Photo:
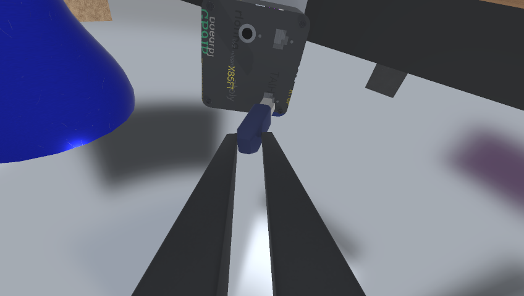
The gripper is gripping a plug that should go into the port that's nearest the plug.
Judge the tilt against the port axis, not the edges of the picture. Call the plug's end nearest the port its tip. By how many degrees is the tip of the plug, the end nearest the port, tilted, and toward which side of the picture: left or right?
18° to the right
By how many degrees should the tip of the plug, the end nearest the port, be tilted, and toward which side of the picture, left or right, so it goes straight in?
18° to the left
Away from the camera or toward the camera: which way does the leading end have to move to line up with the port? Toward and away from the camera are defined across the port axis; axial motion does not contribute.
Away
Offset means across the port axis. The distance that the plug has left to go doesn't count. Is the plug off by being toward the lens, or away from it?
Toward the lens, 1 mm.
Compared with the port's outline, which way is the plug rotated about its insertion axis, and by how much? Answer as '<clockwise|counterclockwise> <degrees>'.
counterclockwise 11
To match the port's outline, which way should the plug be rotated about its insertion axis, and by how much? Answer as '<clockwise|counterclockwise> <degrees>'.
clockwise 11
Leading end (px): [267, 105]
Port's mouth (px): [267, 99]
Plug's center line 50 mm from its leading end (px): [245, 144]
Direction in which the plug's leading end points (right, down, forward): [0.29, -0.62, 0.73]
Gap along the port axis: 11 mm
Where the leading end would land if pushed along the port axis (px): [267, 98]
